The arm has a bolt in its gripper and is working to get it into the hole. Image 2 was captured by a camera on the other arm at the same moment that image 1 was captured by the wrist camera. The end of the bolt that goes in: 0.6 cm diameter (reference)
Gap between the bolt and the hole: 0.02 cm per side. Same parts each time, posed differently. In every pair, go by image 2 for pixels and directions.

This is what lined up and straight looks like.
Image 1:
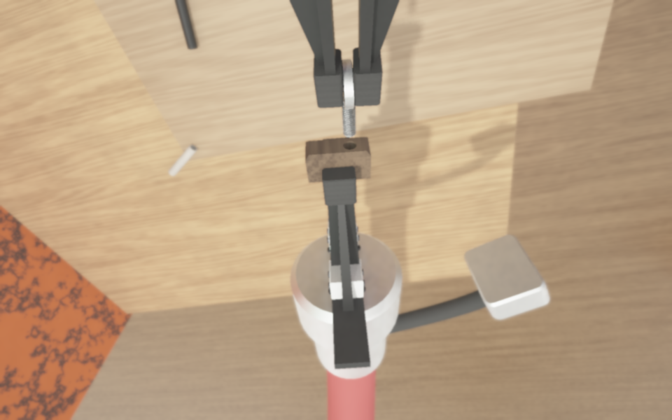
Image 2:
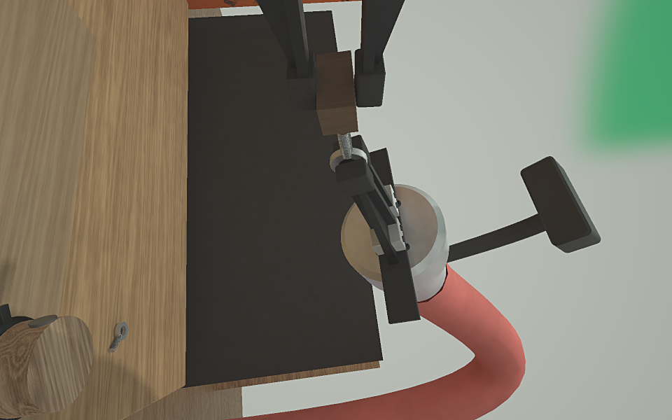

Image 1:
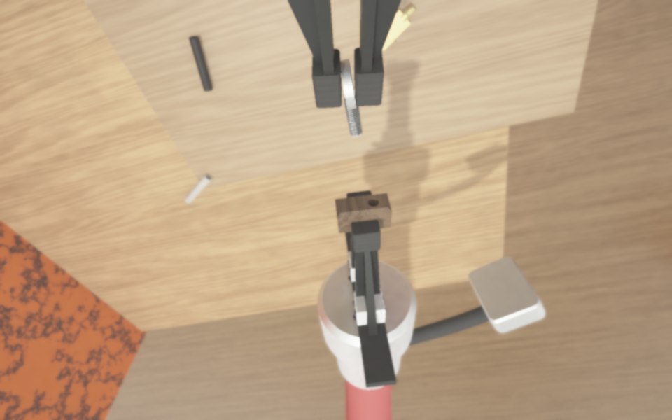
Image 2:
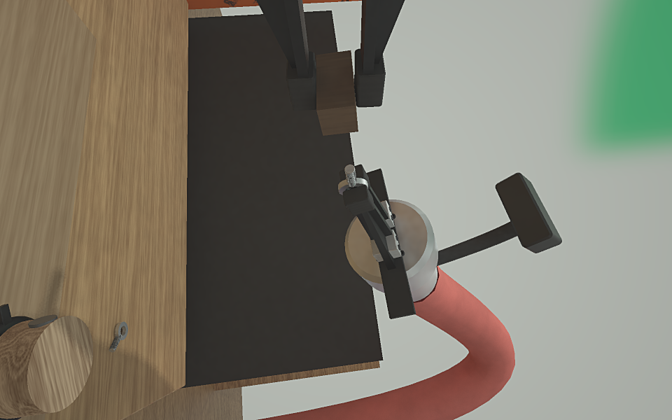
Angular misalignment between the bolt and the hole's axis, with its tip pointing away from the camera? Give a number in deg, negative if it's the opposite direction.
-6
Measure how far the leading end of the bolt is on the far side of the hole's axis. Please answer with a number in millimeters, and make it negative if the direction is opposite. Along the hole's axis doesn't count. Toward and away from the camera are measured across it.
8.1
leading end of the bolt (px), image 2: [349, 169]
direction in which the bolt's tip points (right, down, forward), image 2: [-0.12, -0.37, -0.92]
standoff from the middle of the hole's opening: 48.0 mm

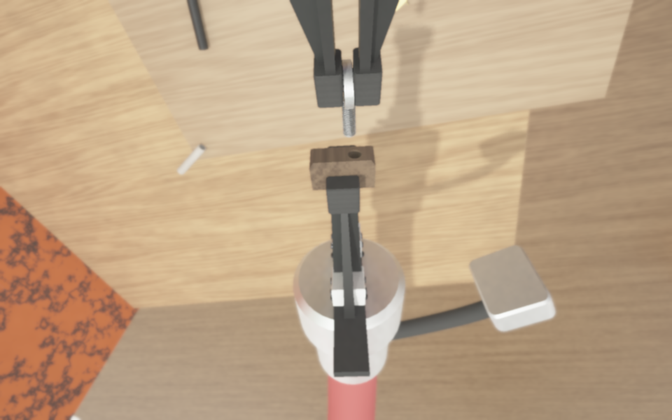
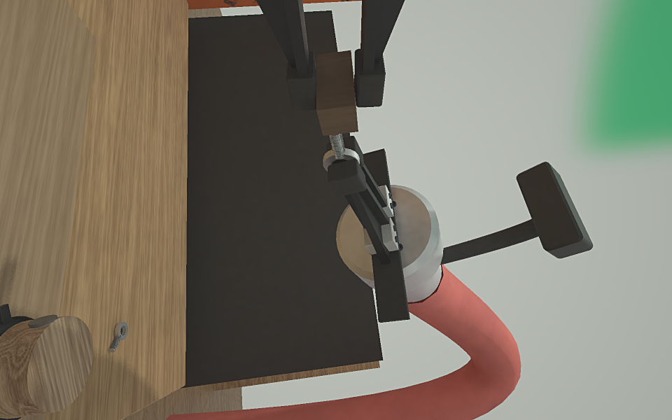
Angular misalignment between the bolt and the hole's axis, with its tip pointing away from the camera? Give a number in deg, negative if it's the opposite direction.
0
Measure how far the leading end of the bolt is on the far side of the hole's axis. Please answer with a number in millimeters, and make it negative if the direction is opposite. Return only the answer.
2.4
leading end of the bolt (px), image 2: [334, 131]
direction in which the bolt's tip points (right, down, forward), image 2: [-0.13, -0.46, -0.88]
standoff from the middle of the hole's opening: 8.9 mm

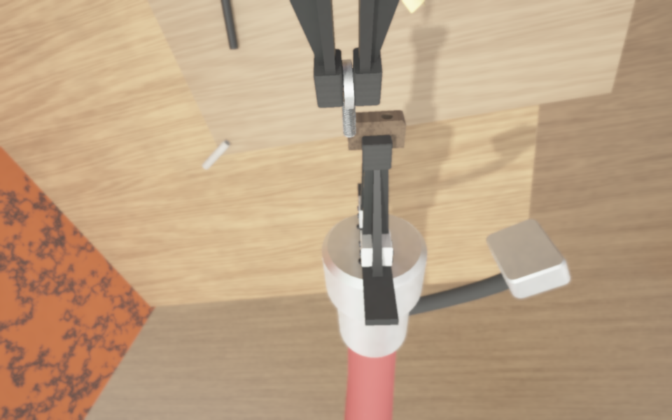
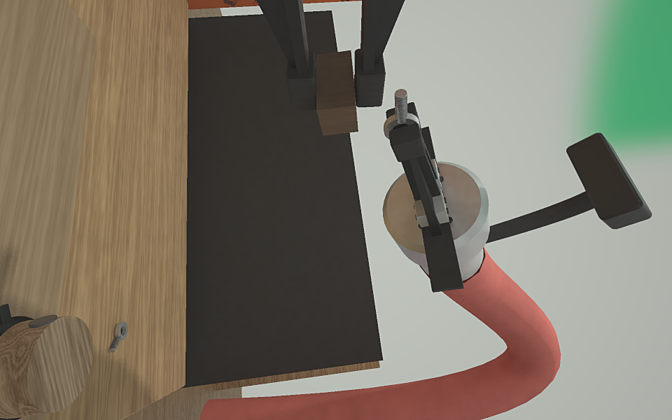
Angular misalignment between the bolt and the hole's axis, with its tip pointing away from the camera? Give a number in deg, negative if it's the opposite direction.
0
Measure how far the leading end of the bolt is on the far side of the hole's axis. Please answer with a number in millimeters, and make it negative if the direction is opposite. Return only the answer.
21.2
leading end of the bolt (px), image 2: [400, 93]
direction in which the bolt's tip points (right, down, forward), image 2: [-0.18, -0.47, -0.87]
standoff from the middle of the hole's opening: 9.0 mm

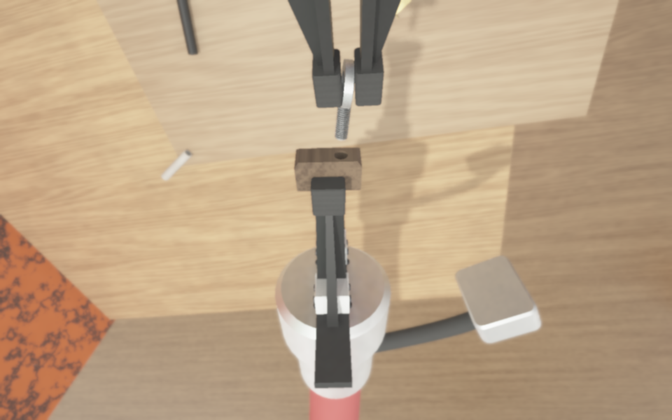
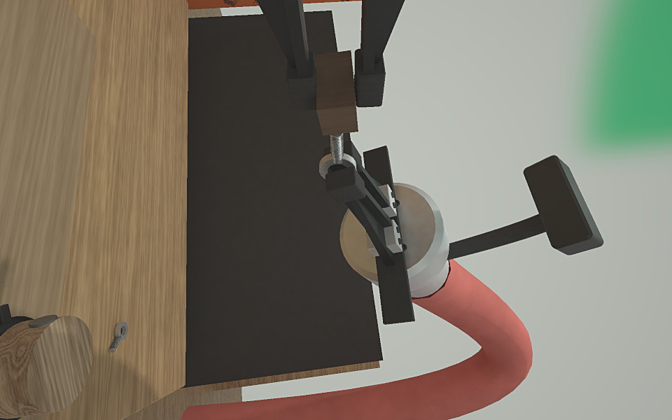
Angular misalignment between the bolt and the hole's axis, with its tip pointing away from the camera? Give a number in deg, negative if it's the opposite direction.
6
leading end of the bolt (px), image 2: [336, 132]
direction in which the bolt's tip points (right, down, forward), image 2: [-0.03, -0.56, -0.83]
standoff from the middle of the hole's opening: 7.5 mm

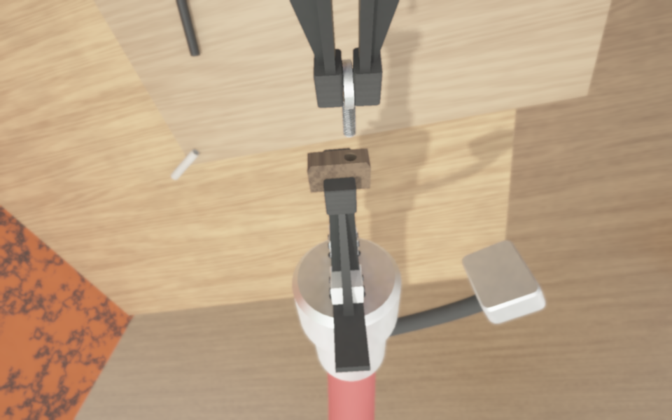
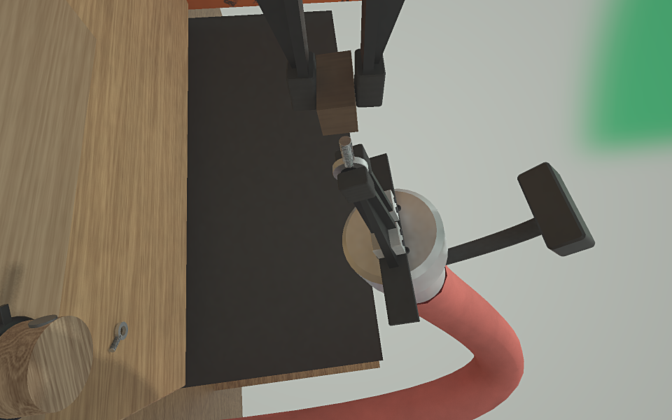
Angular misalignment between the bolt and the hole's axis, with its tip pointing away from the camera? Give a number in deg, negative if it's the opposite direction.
0
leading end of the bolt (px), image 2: [345, 140]
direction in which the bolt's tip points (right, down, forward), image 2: [-0.14, -0.46, -0.88]
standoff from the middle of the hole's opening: 13.9 mm
